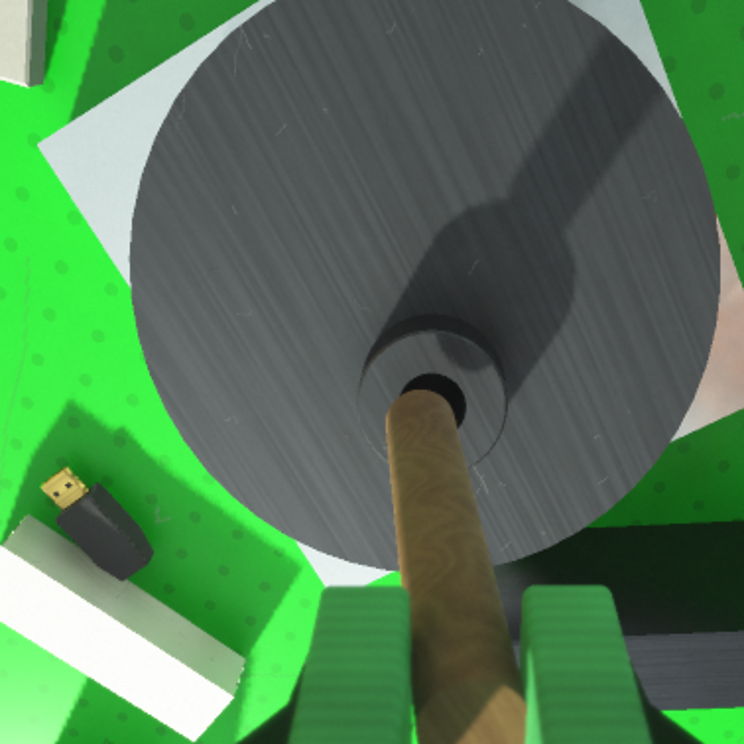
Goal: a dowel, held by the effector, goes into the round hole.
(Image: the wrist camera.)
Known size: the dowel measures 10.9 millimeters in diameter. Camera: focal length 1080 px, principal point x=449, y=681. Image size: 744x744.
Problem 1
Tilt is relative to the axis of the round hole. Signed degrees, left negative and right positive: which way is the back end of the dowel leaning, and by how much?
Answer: +5°
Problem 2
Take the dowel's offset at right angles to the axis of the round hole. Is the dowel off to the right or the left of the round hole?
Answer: It's off to the left.
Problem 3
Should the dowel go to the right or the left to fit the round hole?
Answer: It should go to the right.
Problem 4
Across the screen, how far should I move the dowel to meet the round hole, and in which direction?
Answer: 1.7 mm to the right
